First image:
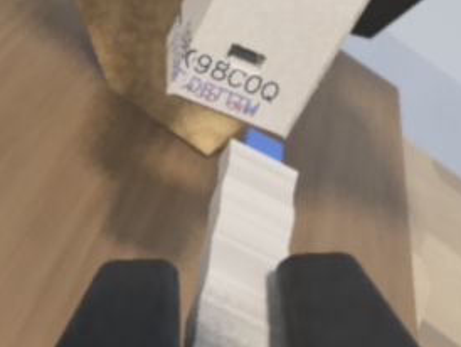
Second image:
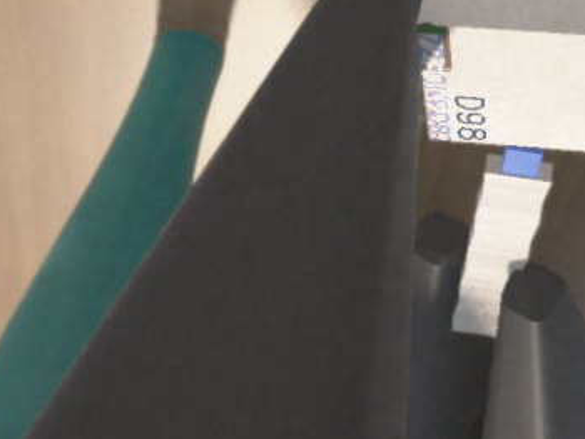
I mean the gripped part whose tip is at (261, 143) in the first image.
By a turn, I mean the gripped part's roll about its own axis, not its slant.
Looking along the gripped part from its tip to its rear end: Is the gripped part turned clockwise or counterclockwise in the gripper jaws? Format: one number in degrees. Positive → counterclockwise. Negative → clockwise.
28
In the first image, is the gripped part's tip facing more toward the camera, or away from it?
away
